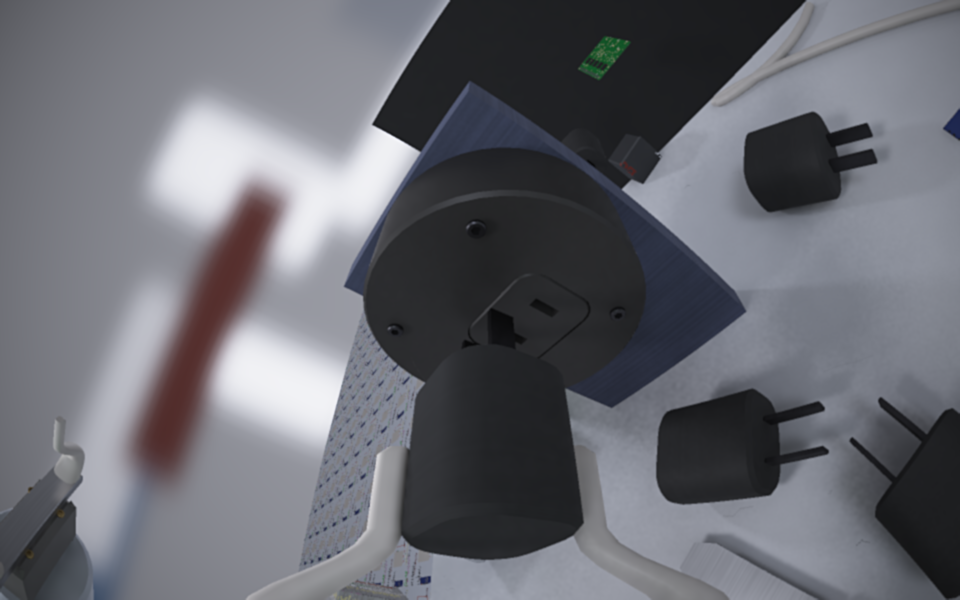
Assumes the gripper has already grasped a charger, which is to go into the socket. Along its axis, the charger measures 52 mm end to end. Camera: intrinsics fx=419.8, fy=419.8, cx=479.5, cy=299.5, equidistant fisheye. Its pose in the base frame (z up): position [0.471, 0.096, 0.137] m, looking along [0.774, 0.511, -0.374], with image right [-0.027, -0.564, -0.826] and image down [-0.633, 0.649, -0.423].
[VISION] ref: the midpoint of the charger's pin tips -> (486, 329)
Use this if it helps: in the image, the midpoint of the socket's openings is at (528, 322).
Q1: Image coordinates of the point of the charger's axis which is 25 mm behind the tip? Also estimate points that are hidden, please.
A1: (488, 415)

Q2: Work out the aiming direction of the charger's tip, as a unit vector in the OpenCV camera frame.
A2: [0.00, -0.67, 0.74]

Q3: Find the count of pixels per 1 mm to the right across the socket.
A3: 3.9

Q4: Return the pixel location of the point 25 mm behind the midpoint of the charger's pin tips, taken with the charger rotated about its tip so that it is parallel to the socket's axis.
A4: (486, 416)

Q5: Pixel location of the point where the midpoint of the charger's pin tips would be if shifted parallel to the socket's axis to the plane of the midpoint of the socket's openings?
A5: (486, 318)

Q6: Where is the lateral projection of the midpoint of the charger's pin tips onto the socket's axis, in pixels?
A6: (529, 333)

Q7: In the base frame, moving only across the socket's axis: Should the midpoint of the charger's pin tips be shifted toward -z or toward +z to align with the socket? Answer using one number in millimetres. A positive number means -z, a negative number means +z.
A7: +9.7

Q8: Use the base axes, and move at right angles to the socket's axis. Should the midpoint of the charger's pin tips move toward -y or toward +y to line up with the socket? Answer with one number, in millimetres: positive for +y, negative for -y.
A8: -4.7

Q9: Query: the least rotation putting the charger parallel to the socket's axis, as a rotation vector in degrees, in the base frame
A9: [0, 0, -1]

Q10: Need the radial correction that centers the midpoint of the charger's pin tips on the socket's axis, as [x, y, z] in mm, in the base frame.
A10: [-0.3, -4.7, -9.7]

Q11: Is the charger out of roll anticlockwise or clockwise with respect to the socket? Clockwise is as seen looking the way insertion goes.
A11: anticlockwise

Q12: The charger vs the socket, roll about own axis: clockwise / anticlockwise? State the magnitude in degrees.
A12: 4° anticlockwise

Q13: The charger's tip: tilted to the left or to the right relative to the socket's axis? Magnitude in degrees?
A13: 1° left

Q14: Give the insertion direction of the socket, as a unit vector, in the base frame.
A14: [1.00, -0.07, 0.00]

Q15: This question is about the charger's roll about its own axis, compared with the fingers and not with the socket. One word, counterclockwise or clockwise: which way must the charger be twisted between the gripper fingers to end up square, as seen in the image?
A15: counterclockwise

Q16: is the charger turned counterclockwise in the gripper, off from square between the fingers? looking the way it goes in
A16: no

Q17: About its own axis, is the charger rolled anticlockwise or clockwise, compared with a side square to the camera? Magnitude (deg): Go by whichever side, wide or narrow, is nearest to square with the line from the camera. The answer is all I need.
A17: 31° clockwise

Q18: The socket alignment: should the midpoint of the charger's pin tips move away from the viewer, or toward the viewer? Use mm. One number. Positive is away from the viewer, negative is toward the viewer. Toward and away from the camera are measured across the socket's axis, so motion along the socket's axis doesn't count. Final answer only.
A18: +2.4

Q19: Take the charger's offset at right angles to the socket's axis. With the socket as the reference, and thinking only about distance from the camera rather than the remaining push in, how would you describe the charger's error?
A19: Closer to the camera than the target

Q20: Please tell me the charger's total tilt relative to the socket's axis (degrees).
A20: 1
